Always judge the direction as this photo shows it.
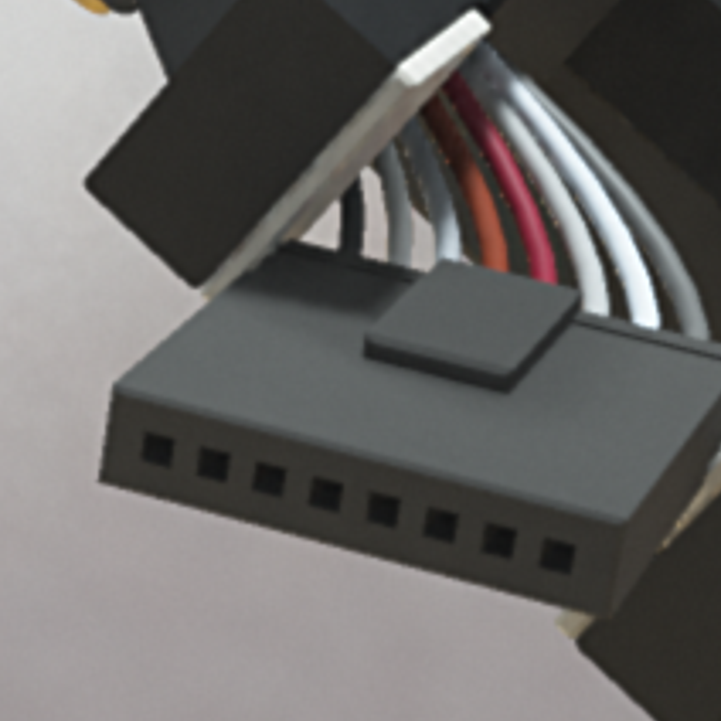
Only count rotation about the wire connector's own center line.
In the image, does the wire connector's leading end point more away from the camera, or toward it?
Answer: Toward
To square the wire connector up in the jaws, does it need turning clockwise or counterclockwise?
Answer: Clockwise
